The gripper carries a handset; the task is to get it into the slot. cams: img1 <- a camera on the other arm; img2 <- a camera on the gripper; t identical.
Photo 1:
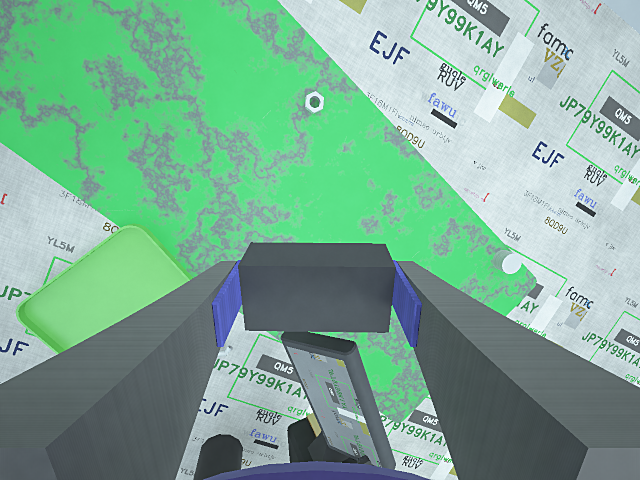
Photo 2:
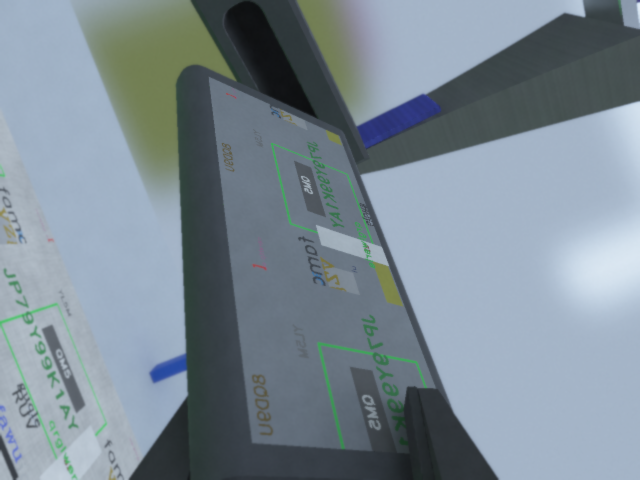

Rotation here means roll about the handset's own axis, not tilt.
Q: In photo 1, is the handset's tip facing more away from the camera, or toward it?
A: Toward
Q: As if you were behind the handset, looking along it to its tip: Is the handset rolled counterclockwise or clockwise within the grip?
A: Clockwise
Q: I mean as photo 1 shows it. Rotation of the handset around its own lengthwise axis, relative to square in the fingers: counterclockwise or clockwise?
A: Counterclockwise
